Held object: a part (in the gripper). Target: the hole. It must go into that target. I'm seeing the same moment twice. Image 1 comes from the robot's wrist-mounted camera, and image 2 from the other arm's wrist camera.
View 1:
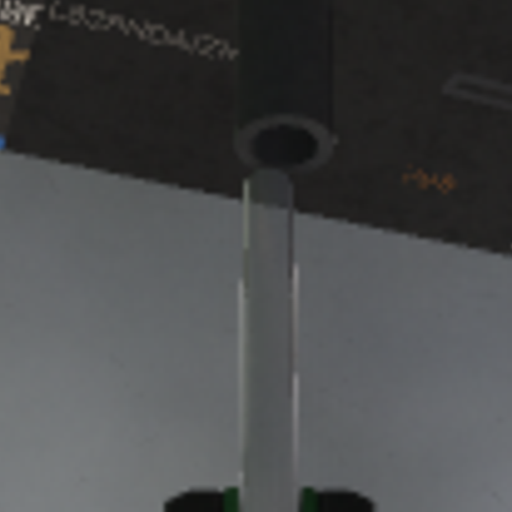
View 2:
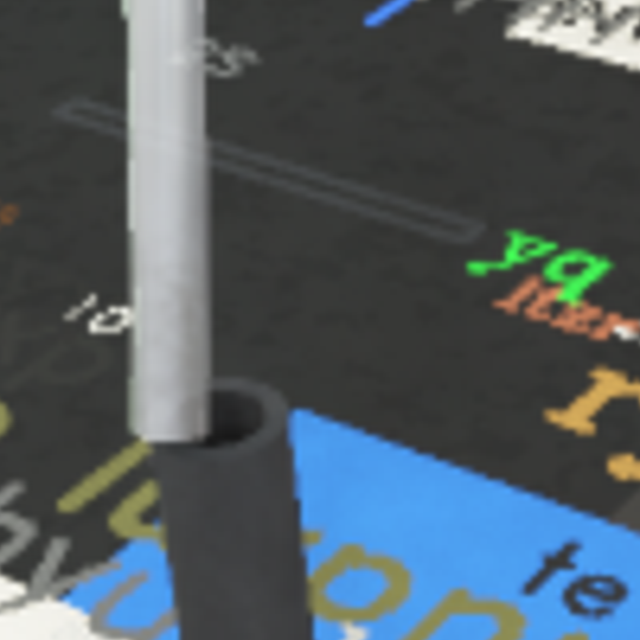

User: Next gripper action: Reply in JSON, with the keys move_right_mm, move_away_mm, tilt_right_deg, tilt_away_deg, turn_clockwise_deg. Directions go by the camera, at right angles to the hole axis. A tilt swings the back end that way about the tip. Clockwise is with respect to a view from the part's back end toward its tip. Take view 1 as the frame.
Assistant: {"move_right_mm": 2.4, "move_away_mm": -6.5, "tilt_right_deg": 0, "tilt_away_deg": 18, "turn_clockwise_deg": 0}
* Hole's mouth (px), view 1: (284, 146)
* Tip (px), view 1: (268, 188)
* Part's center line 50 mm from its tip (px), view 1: (269, 446)
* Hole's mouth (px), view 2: (217, 418)
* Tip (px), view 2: (170, 430)
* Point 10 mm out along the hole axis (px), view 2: (206, 335)
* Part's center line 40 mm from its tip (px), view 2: (166, 22)
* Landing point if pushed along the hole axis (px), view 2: (173, 453)
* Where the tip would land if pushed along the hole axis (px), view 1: (268, 172)
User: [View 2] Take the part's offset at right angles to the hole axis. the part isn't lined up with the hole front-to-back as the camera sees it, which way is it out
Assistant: forward, toward the camera
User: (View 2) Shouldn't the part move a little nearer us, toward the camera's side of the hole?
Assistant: No
